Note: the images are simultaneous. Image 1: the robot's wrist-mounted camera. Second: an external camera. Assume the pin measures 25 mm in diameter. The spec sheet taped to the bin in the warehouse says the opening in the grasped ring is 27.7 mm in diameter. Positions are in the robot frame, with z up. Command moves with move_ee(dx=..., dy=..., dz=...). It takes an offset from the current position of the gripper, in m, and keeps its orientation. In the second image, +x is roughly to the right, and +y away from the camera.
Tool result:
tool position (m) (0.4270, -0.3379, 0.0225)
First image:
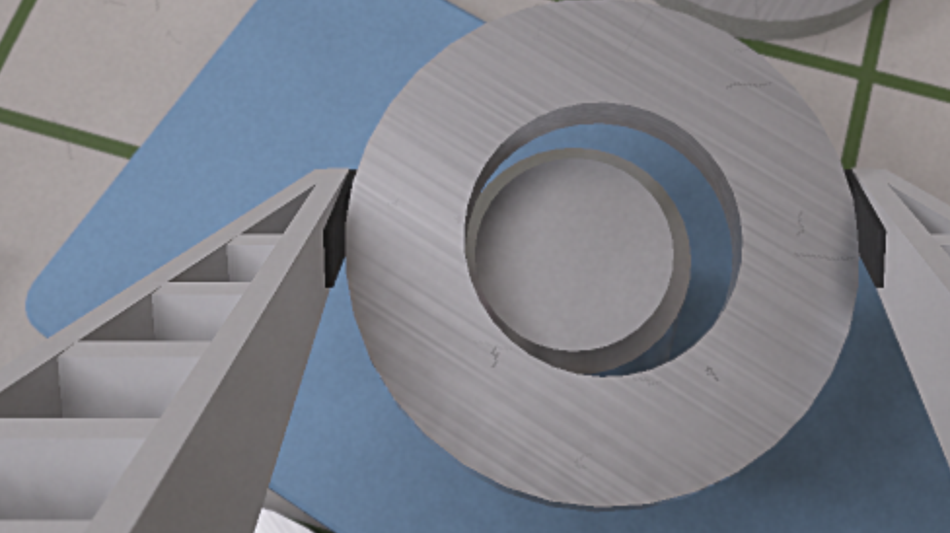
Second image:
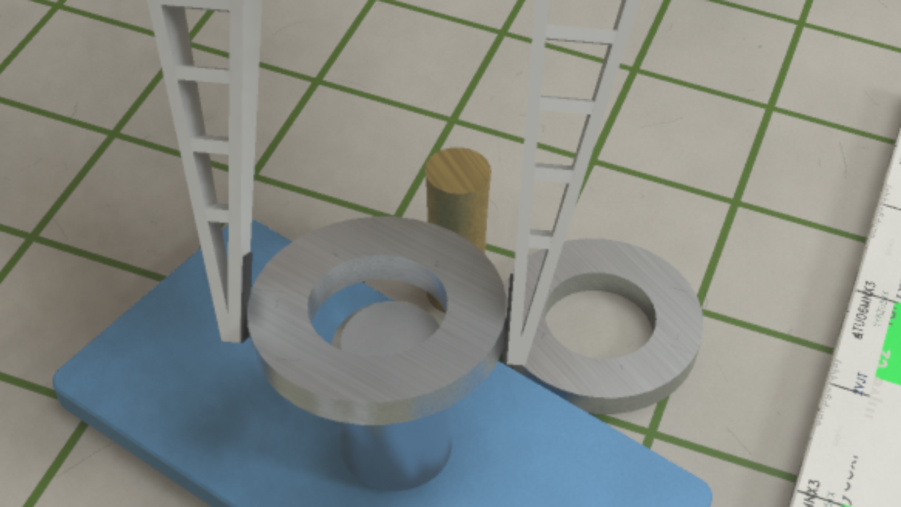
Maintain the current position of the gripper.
move_ee(dx=0.0000, dy=0.0000, dz=0.0000)
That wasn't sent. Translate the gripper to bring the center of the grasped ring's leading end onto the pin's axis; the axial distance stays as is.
move_ee(dx=0.0026, dy=-0.0009, dz=0.0000)
